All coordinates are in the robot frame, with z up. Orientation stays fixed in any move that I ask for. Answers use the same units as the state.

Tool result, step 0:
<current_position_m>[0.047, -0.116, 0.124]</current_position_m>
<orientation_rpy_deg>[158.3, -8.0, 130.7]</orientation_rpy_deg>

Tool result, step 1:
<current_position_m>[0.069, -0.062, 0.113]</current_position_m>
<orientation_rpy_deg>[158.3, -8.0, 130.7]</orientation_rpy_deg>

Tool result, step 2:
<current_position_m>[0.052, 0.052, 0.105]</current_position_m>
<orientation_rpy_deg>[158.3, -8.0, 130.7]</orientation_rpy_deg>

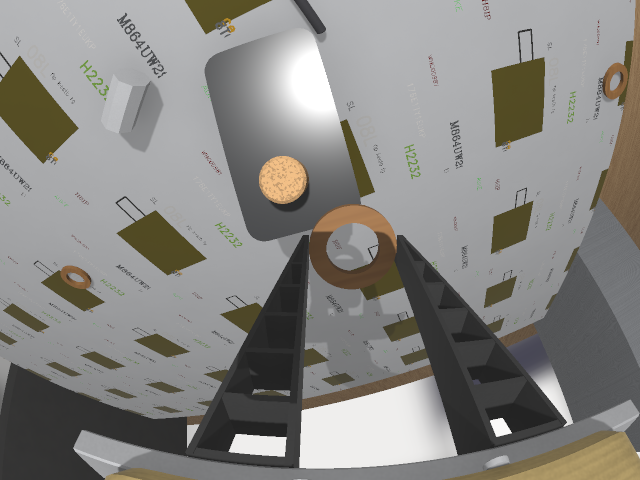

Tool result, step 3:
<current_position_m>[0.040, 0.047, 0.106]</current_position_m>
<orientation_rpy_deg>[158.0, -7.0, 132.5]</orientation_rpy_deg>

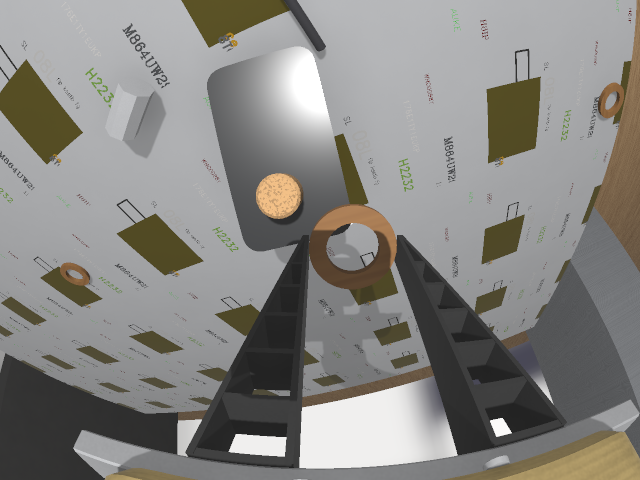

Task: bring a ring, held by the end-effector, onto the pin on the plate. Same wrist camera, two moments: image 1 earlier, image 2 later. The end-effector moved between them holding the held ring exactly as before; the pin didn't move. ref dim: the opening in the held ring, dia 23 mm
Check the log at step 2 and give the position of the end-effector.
[0.052, 0.052, 0.105]
